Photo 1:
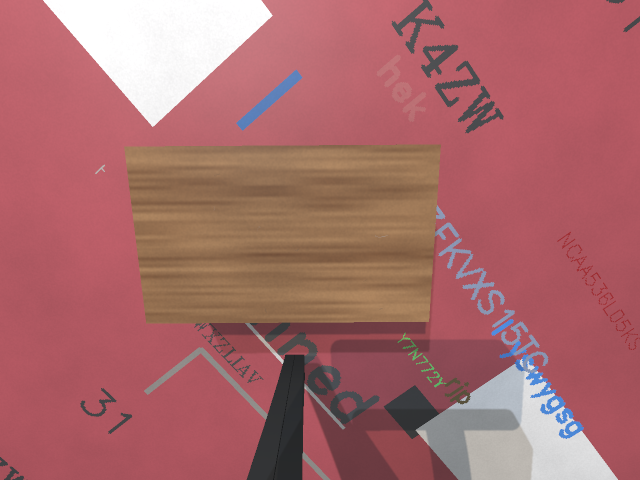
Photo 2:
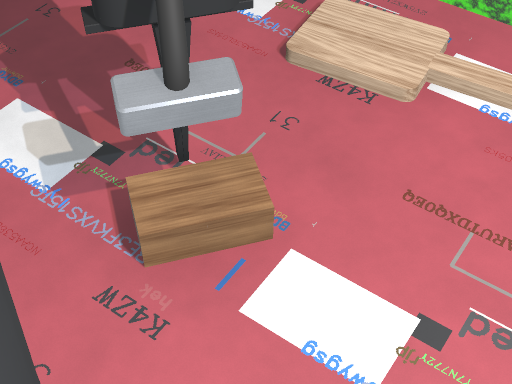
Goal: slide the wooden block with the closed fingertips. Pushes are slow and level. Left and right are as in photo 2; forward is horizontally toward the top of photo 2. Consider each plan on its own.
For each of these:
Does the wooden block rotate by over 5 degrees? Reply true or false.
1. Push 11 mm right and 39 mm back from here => false
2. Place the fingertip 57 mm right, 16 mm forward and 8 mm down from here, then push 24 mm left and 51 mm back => true
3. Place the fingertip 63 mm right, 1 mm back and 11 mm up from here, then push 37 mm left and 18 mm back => false
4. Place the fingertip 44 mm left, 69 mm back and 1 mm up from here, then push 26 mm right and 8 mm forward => false
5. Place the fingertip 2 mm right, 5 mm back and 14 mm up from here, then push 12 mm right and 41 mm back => false
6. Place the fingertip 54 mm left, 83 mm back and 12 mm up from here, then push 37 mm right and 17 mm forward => false
